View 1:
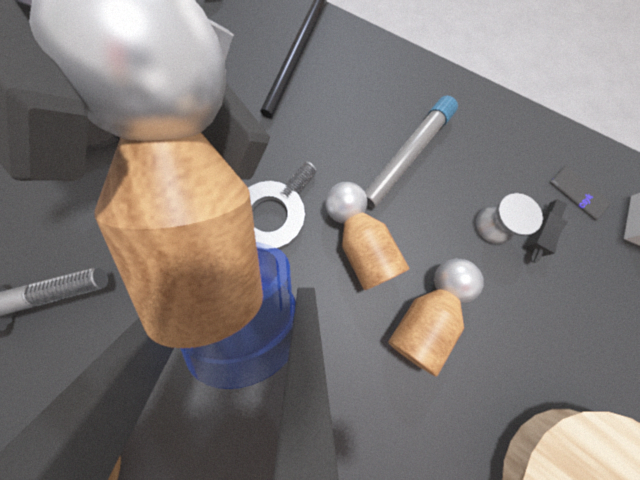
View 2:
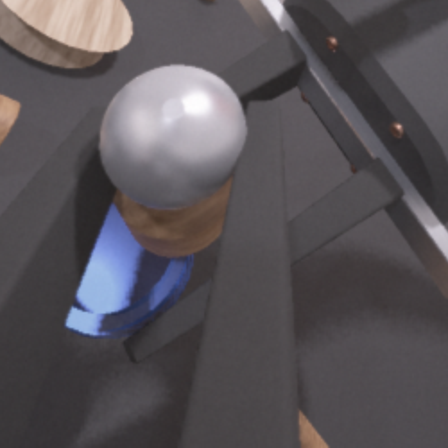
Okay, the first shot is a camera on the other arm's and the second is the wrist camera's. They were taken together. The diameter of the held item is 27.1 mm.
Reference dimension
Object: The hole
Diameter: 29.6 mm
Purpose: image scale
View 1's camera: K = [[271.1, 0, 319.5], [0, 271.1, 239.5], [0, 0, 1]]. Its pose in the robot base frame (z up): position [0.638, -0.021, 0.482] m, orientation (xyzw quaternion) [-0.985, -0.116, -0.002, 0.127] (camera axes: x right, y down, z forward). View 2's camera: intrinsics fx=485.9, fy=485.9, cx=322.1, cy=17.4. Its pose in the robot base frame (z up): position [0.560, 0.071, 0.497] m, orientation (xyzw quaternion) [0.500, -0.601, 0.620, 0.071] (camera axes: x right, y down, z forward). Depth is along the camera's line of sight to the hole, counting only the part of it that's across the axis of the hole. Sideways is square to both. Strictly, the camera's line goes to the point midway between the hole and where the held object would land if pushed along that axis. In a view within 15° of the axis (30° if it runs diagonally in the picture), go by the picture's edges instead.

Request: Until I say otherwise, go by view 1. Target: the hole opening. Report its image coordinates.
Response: (230, 270)

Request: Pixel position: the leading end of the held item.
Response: (207, 303)

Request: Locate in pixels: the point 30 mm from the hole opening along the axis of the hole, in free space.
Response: (211, 175)

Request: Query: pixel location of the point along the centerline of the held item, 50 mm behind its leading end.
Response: (143, 61)

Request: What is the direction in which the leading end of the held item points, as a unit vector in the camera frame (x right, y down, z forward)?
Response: [-0.01, 0.87, 0.49]

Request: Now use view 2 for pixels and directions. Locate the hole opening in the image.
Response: (113, 243)

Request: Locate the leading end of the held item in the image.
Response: (180, 199)

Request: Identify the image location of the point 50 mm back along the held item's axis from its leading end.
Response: (175, 134)

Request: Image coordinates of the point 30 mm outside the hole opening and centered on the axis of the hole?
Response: (94, 219)

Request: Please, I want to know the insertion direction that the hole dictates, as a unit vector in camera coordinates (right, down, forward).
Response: [-0.23, 0.53, 0.81]

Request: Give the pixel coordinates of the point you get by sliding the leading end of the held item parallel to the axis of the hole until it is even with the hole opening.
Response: (180, 202)

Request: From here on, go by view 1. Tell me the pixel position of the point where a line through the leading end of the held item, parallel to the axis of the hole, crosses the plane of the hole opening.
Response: (210, 313)

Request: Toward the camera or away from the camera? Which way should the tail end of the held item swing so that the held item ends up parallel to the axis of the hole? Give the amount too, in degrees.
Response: 0 deg

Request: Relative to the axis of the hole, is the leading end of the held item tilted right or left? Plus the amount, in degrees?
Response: Left, 1 deg

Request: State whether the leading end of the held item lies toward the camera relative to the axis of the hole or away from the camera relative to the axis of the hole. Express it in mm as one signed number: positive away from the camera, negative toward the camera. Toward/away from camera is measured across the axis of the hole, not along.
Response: -16.2

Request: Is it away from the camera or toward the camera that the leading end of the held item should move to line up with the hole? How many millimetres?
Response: Away, 16.2 mm

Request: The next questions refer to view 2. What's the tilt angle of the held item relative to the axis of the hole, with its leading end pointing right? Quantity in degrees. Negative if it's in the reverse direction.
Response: 1

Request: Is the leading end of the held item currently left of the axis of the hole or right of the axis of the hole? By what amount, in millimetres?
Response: Right, 14.6 mm

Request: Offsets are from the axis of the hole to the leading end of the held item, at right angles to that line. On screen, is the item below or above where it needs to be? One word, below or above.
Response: above

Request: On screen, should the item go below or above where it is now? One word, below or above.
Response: below
